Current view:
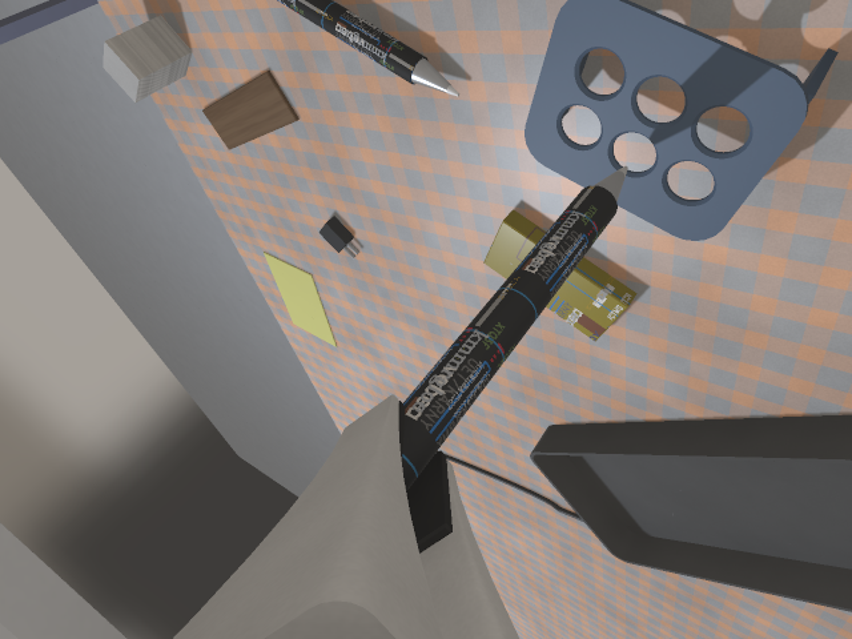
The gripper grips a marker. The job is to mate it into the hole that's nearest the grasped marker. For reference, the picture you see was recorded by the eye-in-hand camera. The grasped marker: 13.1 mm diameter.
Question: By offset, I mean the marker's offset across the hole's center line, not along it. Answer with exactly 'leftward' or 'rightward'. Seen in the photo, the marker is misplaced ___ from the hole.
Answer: rightward

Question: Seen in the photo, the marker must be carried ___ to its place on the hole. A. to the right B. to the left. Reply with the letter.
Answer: B
